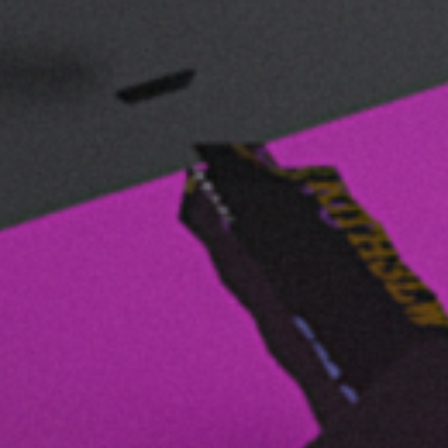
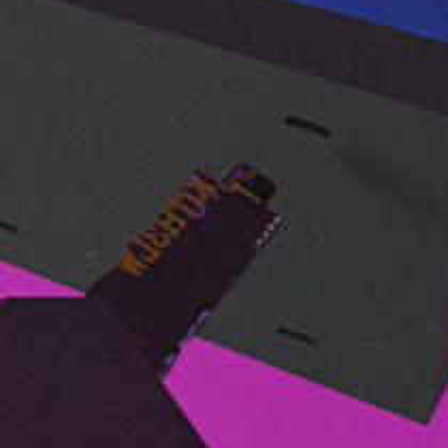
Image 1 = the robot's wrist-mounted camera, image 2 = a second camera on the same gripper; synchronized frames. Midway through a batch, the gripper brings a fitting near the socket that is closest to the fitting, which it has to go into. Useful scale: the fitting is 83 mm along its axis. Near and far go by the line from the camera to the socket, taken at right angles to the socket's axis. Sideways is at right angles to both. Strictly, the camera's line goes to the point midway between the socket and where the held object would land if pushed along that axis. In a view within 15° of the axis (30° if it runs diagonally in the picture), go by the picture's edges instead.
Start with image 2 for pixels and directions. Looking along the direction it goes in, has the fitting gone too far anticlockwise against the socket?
No

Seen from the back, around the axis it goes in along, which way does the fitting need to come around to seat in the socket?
Counterclockwise

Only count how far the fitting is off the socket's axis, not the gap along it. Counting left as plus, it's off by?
1.1 mm

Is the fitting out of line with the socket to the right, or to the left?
left

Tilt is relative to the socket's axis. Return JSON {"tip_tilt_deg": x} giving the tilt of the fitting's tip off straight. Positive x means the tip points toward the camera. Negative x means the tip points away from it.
{"tip_tilt_deg": -5}

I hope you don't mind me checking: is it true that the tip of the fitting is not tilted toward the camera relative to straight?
Yes

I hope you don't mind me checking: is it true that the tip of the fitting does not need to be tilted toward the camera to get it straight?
No
